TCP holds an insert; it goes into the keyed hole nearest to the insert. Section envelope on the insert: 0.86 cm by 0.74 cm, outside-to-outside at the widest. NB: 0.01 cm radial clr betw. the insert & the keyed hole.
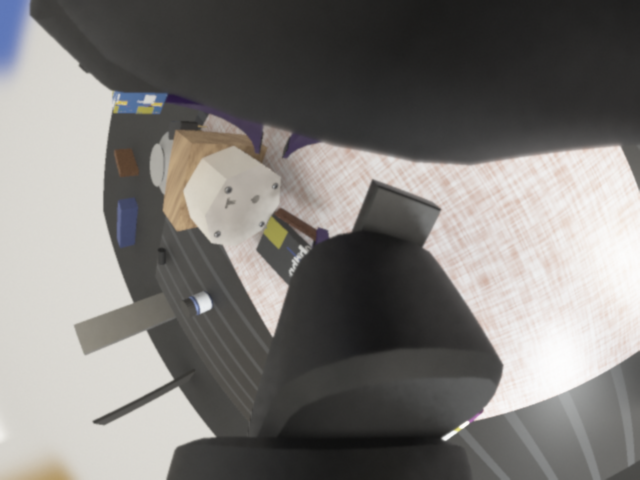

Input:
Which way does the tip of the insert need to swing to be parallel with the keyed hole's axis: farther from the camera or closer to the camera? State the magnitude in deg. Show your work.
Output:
Tip at (279, 212)
30 mm back along its center line: (309, 230)
If it were straight, that would be at (308, 235)
The difference has a component of 1.6 px closer to the camera
At about 0.58 px/mm, that's 1.6 / 0.58 = 2.8 mm
Its back end leans asin(2.8 / 30) = 5° that way, so its tip points farther from the camera
So: Closer, 5°
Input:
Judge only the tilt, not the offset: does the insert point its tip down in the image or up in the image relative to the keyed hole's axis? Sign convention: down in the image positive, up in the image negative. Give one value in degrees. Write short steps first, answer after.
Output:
Tip at (279, 212)
30 mm back along its center line: (309, 230)
If it were straight, that would be at (308, 235)
The difference has a component of 3.8 px up in the image
At about 1.44 px/mm, that's 3.8 / 1.44 = 2.6 mm
Its back end leans asin(2.6 / 30) = 5° that way, so its tip points down in the image
So: 5
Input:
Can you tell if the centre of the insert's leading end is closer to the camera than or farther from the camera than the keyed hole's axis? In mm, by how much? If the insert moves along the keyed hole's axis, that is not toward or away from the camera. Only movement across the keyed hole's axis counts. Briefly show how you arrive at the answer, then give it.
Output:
Tip at (279, 212), keyed hole at (255, 199)
Gap along the axis ≈ 21.2 mm
Pushed straight in, it lands at (262, 198)
Its miss has a component of 4.1 px farther from the camera
Scale that way ≈ 0.77 px/mm
Offset = 4.1 / 0.77 = 5.3 mm
So: Farther, 5.3 mm
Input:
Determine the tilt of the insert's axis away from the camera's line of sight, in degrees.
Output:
53°
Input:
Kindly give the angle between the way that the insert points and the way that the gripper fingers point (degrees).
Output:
53°
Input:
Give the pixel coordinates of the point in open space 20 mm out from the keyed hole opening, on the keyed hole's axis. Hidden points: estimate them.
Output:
(272, 212)
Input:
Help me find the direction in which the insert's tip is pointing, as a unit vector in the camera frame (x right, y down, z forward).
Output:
[-0.76, -0.49, 0.43]
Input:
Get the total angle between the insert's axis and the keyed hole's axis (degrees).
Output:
7°
